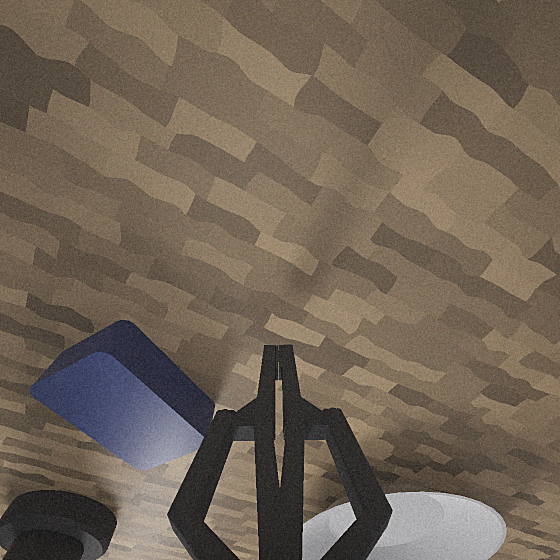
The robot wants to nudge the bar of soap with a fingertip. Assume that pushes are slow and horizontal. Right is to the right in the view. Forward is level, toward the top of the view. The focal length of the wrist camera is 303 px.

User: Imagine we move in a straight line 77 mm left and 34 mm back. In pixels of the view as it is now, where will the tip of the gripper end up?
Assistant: (147, 396)

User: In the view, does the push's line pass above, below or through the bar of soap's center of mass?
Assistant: Through it

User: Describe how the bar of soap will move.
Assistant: It slides along with almost no turn.

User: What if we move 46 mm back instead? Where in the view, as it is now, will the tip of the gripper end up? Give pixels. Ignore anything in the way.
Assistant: (278, 409)

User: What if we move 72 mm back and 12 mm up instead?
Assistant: (278, 453)
